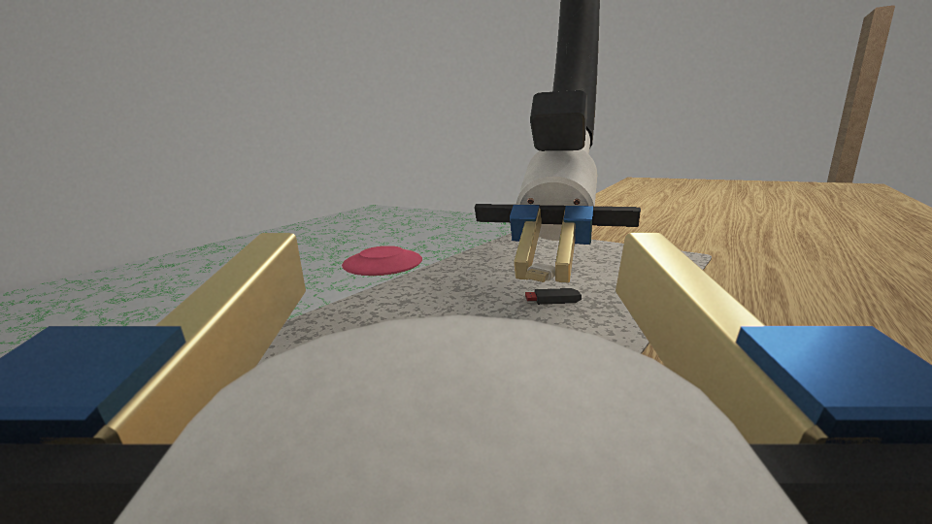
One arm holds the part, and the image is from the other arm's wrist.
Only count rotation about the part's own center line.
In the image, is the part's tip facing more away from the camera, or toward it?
Toward
